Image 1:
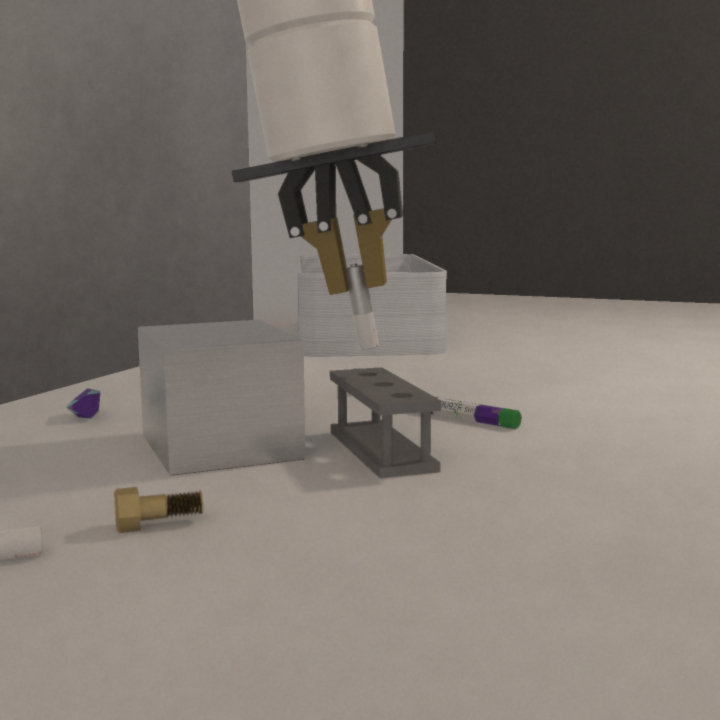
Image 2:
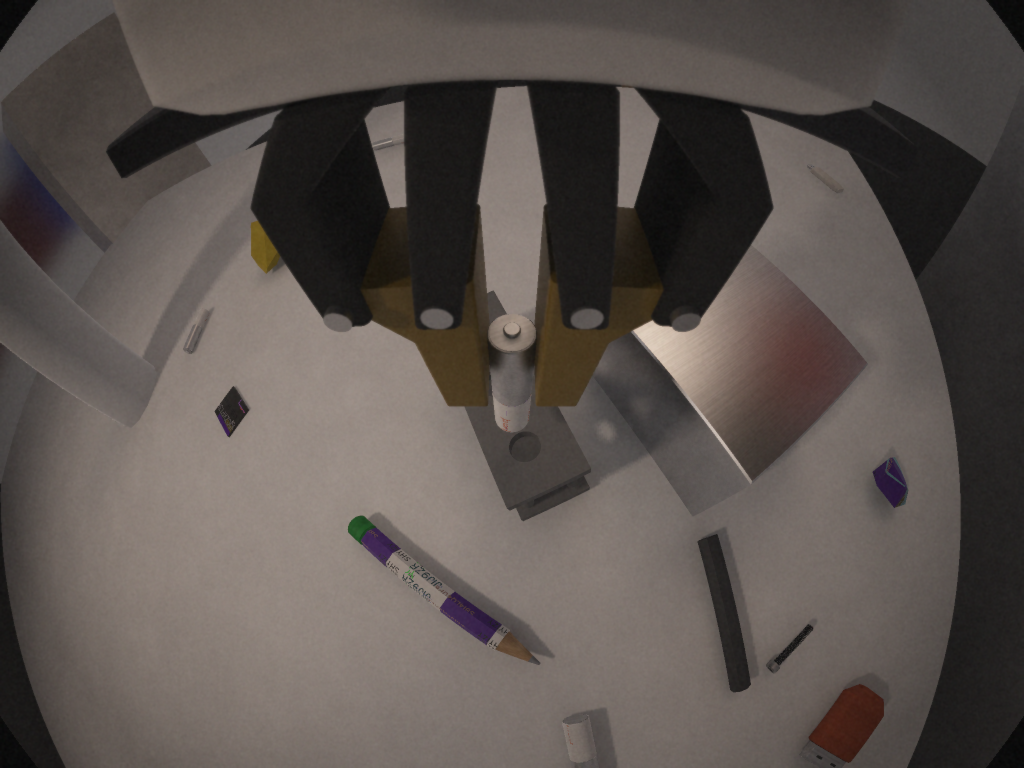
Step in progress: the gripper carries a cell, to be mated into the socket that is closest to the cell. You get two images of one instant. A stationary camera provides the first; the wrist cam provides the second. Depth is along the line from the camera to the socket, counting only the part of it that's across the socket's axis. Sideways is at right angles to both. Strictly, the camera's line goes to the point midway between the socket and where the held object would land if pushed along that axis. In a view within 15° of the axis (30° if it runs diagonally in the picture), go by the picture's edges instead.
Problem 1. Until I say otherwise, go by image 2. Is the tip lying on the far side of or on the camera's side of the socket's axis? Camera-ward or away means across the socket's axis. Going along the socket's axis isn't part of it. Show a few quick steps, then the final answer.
Image 2: tip at (512, 416), socket at (524, 446)
Image 1: tip at (369, 347), socket at (367, 374)
Let g be the gap along the axis, d the offset away from image 2's camera, and s the offset to the right in image 2
s ≈ 0.3 mm
In image 2 it looks 10.0 mm out along the axis: 0.34 g + 0.94 d = 10.0
In image 1 it looks 14.3 mm out along the axis: 0.98 g - 0.19 d - 0.06 s = 14.3
Solving: g = 15.6 mm, d = 5.0 mm
Answer: far side
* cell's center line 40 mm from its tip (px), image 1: (355, 273)
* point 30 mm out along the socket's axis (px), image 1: (367, 319)
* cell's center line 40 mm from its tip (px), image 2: (512, 343)
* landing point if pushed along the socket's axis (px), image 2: (519, 434)
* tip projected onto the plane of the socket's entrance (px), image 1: (369, 376)
